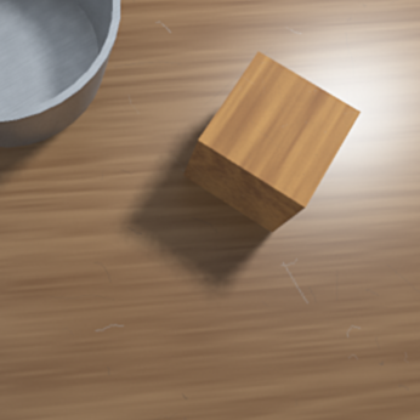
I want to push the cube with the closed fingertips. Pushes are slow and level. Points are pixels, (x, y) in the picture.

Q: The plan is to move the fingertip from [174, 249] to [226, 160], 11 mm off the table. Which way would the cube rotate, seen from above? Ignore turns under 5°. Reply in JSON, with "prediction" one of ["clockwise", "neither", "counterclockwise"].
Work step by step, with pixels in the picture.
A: In the picture, it goes mostly up.
The center of mass is at [265, 145]. Projected to the push's height, it's at [258, 155].
The push's line passes left of the center of mass.
Pushing up, left of the center of mass, turns it clockwise.
Answer: {"prediction": "clockwise"}
